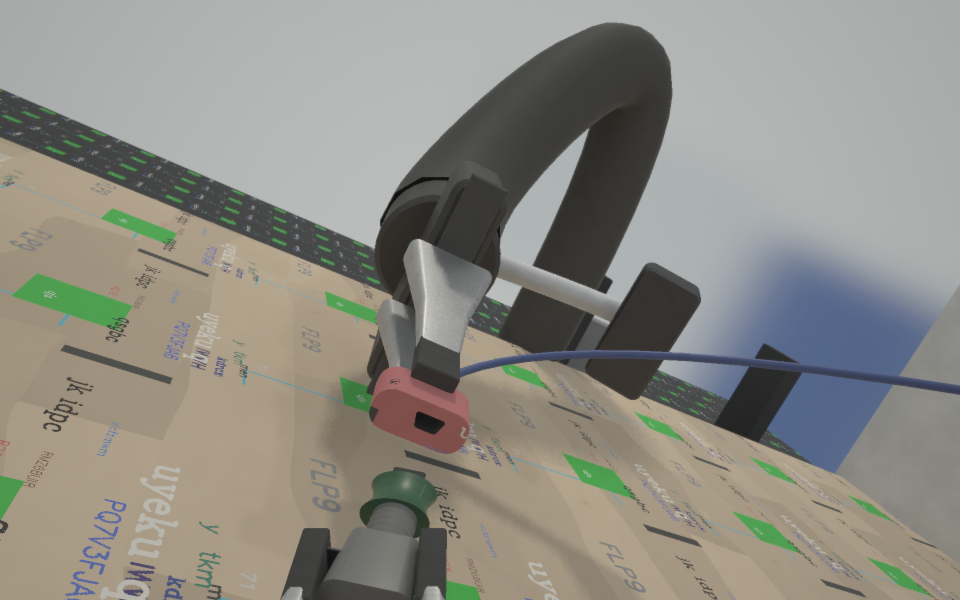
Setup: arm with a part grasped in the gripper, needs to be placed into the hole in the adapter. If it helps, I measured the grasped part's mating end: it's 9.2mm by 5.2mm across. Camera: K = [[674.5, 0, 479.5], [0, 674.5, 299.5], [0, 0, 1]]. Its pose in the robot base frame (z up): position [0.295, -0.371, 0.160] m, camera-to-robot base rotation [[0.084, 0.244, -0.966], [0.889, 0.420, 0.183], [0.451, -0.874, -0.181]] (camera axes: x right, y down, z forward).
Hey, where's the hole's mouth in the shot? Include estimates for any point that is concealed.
(427, 423)

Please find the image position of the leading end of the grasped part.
(409, 477)

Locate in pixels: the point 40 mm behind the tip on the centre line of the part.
(374, 574)

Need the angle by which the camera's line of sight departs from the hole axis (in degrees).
31 degrees

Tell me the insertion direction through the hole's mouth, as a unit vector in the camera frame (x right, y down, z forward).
[-0.03, -0.35, 0.94]

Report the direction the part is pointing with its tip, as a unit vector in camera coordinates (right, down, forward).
[0.09, -0.29, 0.95]

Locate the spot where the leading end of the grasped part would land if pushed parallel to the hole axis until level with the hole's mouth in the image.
(415, 423)

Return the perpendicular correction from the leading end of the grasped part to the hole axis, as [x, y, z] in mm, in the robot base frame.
[0.2, 3.6, 1.7]

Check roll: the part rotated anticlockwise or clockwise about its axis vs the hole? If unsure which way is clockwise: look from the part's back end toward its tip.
anticlockwise

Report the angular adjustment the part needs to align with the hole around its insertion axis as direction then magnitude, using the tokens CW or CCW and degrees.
CW 17

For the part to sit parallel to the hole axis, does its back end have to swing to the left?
no

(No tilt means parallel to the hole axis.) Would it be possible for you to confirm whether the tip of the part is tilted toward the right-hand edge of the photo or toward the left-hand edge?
It is tilted toward the right-hand edge.

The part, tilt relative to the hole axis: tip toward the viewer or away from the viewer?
away

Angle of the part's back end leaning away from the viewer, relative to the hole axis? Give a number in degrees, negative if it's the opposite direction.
-3

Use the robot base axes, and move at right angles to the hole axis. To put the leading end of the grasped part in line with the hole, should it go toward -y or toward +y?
+y

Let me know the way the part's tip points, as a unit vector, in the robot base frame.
[-0.98, 0.13, 0.12]
